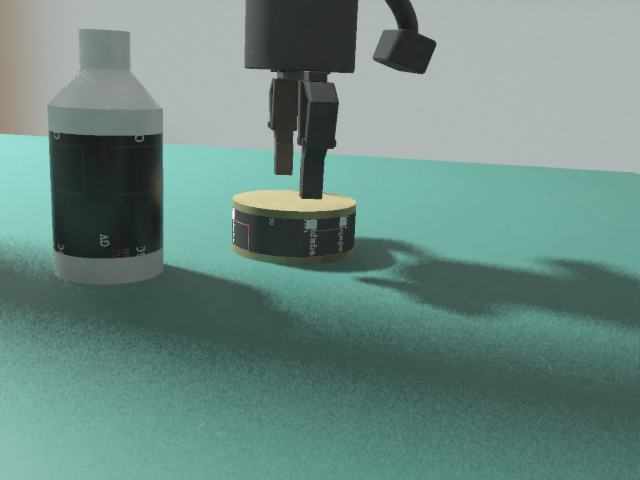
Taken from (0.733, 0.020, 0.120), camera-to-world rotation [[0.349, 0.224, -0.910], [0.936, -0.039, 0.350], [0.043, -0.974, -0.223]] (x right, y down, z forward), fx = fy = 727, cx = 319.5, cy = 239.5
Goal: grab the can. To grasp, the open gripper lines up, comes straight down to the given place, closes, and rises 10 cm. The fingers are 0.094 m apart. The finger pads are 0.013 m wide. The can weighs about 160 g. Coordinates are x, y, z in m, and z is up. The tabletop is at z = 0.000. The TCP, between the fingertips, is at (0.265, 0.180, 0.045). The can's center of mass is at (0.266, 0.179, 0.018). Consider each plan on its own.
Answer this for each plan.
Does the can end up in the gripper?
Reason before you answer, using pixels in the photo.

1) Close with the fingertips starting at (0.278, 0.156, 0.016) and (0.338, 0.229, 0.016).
Open fingertips: (266, 231) and (404, 247)
Their height above the table: 0.016 m
Way in: a finger hits the can at (263, 205).
Answer: No

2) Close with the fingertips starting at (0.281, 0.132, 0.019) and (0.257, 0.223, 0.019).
Open fingertips: (232, 229) and (347, 218)
Their height above the table: 0.019 m
Way in: clear.
The fingers overlap it by 0.016 m from their tips.
Width at the pads: 0.084 m
Once gripped, the pads press on it head-on.
Weight: about 160 g
Center of mass: (293, 224), 0.003 m horizontally from the middle of where it's gripped
The pads can hold that.
Answer: Yes
